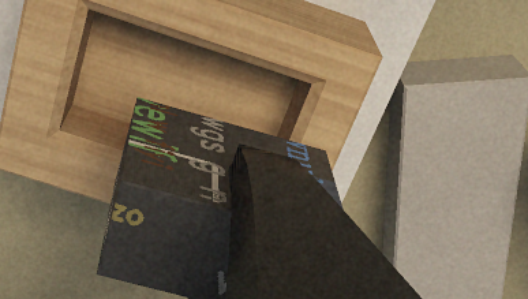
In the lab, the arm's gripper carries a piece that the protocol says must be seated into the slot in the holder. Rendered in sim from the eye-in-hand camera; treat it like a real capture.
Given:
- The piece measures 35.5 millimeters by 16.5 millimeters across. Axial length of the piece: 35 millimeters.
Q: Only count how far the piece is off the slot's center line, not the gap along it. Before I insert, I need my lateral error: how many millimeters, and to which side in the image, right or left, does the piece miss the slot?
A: 8.1 mm, right

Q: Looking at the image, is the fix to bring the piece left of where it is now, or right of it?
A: The fix is to bring it left.

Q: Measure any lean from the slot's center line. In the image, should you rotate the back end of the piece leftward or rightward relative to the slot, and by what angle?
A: Leftward, 2°

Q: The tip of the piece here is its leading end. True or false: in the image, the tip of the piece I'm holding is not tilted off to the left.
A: False

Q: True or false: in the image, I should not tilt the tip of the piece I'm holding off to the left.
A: True

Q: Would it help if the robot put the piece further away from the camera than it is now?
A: No

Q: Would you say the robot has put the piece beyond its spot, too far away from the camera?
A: Yes
